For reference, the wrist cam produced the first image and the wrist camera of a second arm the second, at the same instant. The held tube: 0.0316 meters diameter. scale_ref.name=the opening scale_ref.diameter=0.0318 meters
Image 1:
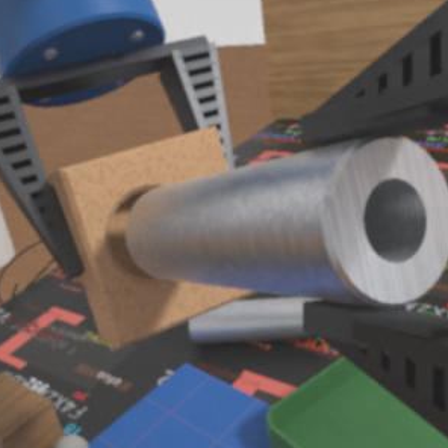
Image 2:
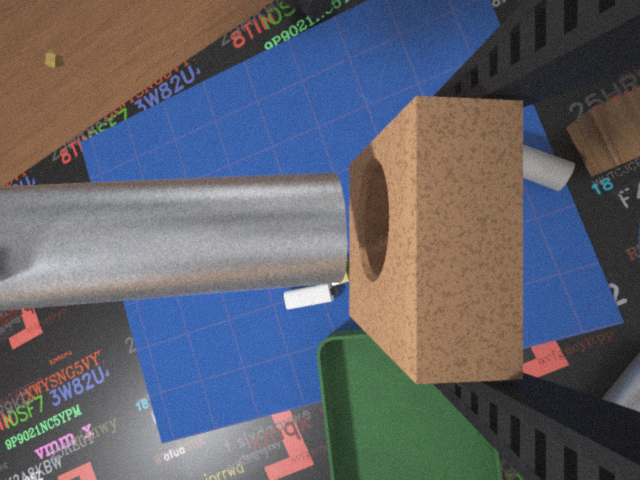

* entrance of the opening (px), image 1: [154, 234]
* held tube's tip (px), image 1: [169, 232]
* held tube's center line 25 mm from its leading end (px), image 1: [204, 231]
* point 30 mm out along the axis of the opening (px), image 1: [186, 235]
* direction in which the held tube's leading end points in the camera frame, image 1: [-0.43, 0.03, 0.90]
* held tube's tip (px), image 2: [335, 227]
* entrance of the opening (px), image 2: [370, 220]
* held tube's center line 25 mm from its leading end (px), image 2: [247, 233]
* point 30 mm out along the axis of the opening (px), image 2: [266, 219]
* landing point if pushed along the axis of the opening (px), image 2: [371, 227]
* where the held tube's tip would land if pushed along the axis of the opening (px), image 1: [159, 232]
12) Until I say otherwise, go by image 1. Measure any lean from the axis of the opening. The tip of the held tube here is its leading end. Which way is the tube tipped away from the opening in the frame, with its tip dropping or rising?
dropping
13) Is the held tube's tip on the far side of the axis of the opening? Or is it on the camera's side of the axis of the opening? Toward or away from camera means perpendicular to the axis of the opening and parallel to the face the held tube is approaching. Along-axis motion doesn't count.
far side
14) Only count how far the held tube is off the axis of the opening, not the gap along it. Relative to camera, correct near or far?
Near
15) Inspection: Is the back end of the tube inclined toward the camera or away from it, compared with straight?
The back end is inclined 3.4° away from the camera.
